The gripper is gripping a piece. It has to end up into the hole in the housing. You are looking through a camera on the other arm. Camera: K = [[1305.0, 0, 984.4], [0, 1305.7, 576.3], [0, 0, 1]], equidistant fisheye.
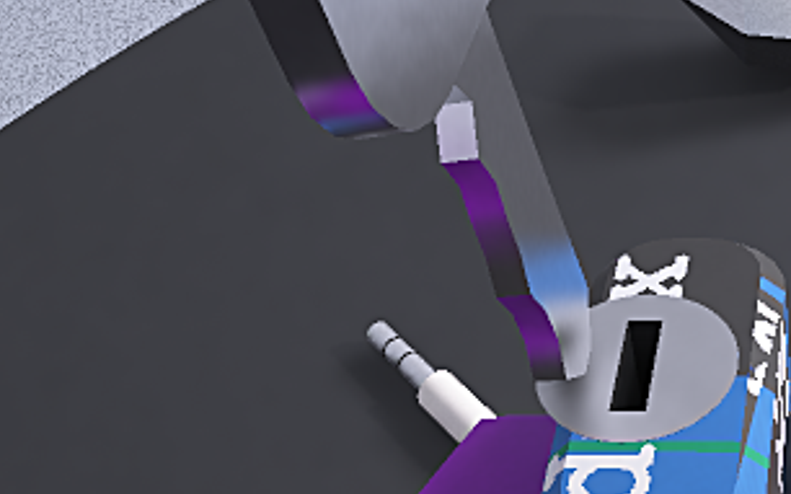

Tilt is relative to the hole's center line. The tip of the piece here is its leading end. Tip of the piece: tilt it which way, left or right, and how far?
7° to the left
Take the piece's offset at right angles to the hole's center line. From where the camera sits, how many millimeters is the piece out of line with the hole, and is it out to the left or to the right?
4.5 mm, to the left
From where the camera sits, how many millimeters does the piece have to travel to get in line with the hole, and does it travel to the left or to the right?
4.5 mm, to the right
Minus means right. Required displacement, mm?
-4.5 mm
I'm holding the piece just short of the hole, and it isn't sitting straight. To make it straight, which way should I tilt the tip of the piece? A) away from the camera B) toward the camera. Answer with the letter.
B
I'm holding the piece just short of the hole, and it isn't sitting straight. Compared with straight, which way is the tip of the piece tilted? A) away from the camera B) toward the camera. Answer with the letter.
A
